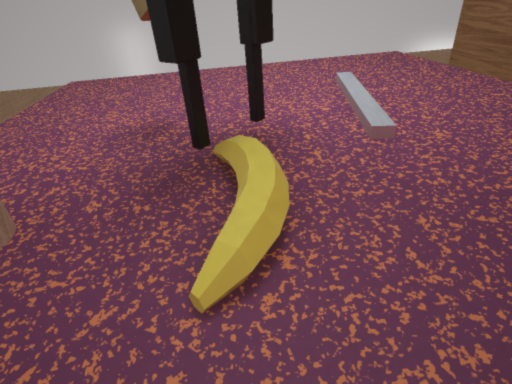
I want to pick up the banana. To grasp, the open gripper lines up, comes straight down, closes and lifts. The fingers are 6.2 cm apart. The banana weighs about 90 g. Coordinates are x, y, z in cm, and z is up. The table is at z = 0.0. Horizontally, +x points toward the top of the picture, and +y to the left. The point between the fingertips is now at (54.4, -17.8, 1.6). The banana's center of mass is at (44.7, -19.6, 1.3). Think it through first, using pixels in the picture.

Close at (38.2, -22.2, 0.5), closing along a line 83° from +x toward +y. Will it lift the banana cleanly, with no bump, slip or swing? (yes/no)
Open fingertips: (240, 261) and (366, 265)
Their height above the table: 0.5 cm
Way in: a finger hits the banana at (235, 224).
Answer: no
